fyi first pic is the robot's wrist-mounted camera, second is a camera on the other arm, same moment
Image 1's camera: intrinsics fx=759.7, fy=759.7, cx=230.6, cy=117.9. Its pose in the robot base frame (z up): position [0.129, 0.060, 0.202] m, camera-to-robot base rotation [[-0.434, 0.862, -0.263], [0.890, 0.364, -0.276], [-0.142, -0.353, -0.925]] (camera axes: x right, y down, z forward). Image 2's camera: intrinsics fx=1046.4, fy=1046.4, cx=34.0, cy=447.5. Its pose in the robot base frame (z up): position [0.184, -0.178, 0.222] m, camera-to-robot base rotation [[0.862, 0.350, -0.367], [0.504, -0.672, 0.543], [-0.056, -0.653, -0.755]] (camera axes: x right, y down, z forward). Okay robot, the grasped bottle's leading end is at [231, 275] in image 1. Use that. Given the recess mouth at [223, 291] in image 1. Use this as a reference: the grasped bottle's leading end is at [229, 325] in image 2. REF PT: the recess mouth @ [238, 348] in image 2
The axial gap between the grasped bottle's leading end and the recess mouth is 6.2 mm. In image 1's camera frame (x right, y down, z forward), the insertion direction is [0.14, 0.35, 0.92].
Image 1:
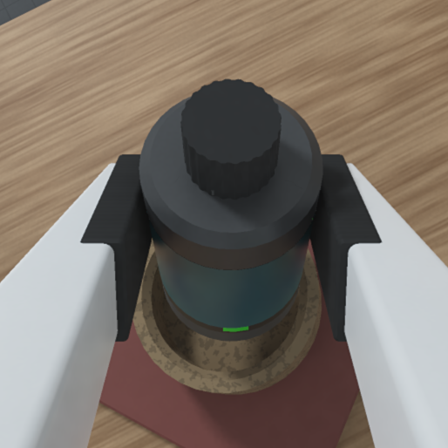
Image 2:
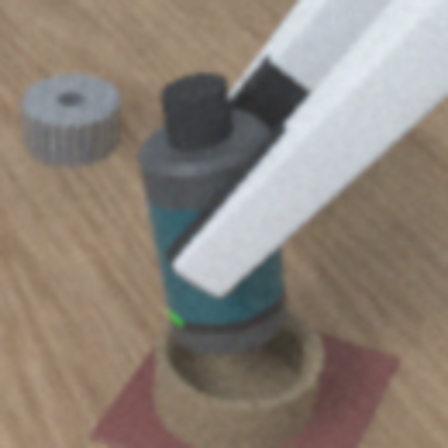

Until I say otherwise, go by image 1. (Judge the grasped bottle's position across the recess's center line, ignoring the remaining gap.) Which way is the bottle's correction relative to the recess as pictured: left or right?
Left
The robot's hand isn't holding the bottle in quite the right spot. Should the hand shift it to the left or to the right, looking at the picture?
It should shift it to the left.
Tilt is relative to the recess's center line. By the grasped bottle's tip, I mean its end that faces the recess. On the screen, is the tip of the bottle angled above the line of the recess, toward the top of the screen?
No
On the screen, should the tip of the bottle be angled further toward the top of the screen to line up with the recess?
Yes
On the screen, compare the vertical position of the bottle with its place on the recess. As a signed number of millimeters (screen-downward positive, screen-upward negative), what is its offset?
-3 mm
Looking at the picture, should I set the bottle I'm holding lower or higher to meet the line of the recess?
lower
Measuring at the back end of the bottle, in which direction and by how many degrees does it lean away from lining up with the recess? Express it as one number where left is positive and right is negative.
-8.0°
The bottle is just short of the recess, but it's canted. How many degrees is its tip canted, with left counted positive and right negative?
+8.0°
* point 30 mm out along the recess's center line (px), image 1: [200, 270]
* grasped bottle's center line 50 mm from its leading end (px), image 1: [231, 172]
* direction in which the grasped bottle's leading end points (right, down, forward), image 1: [0.00, 0.54, 0.84]
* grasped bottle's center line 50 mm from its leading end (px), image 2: [203, 155]
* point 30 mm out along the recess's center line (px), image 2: [249, 262]
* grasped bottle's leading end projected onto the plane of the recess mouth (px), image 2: [227, 341]
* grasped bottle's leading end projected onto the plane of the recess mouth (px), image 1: [234, 279]
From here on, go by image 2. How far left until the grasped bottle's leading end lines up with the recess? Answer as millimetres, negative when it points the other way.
-3
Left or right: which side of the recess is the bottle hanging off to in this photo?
left
